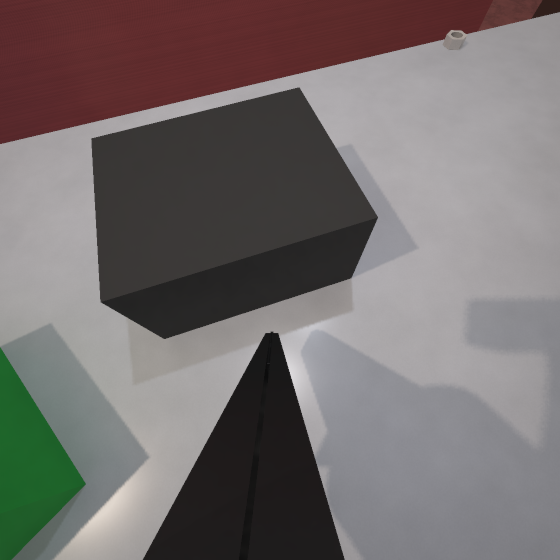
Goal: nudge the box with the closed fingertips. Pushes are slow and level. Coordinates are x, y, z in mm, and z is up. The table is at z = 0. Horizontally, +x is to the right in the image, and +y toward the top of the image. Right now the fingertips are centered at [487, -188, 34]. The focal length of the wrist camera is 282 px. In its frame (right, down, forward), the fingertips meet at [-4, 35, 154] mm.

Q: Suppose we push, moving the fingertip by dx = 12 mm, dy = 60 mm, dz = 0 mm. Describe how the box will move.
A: It slides, and turns counterclockwise by about 15° (seen from above).

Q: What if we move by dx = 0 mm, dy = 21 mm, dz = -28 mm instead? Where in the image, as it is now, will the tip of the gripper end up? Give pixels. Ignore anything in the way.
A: [275, 321]

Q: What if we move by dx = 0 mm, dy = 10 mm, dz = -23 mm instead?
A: [275, 336]

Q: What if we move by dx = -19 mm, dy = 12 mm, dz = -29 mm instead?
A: [247, 336]

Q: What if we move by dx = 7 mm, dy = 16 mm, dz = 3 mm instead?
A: [284, 314]

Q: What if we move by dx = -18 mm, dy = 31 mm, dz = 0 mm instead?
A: [242, 291]

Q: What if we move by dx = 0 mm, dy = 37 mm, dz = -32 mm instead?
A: [276, 302]
